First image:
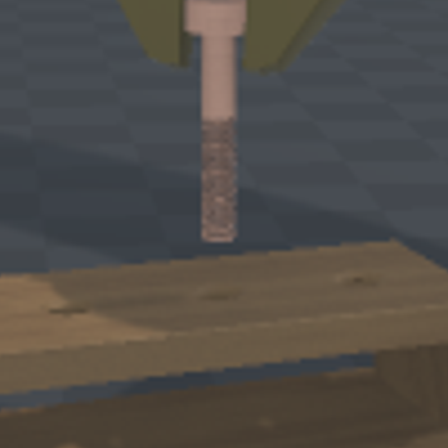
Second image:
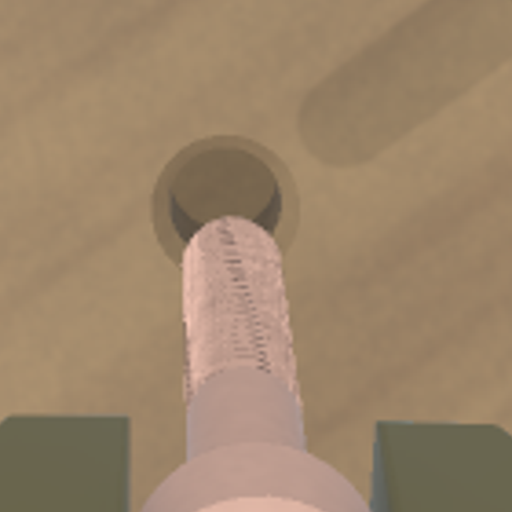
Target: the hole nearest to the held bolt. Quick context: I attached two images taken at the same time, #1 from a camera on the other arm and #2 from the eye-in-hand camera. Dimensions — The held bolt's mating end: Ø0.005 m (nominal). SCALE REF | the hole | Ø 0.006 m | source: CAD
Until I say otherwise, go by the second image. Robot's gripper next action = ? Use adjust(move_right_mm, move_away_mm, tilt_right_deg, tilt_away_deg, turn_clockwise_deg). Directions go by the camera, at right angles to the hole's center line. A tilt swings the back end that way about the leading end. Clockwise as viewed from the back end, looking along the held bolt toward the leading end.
adjust(-0.1, 0.0, 0, 0, 0)

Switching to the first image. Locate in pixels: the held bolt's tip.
(218, 238)

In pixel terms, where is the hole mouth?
(218, 292)

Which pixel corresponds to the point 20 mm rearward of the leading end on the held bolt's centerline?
(218, 104)

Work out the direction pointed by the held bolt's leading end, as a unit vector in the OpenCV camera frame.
[-0.03, 0.97, 0.26]

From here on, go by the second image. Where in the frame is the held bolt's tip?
(231, 264)

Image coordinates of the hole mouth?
(225, 209)

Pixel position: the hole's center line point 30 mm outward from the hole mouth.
(245, 457)

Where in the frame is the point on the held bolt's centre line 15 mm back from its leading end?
(241, 391)

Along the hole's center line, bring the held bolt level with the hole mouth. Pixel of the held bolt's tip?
(227, 208)

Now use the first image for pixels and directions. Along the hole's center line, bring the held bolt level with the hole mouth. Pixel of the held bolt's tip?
(218, 292)
